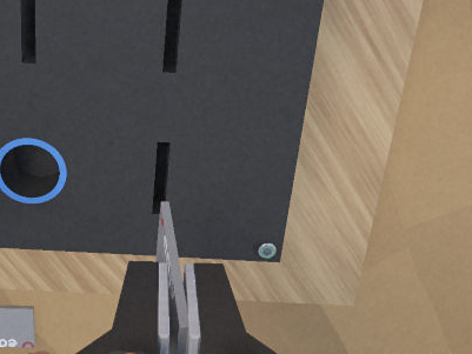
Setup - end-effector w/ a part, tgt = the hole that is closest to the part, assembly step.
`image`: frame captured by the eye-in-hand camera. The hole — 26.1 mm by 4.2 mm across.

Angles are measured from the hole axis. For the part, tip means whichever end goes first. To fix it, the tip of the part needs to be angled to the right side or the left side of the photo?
It needs to be angled to the right side.
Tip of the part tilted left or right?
Left
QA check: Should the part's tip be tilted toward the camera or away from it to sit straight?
The tip should be tilted 17° away from the camera.
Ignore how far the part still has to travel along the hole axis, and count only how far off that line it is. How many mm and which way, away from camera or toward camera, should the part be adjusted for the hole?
0.9 mm toward the camera.
